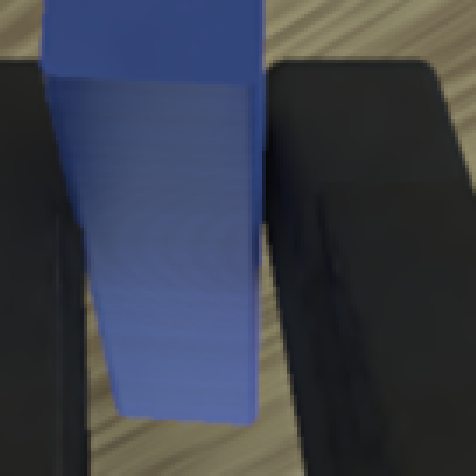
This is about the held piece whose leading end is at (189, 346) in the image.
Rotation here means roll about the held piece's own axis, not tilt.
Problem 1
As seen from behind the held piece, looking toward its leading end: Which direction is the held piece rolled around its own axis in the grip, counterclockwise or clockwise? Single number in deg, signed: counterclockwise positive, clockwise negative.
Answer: -4
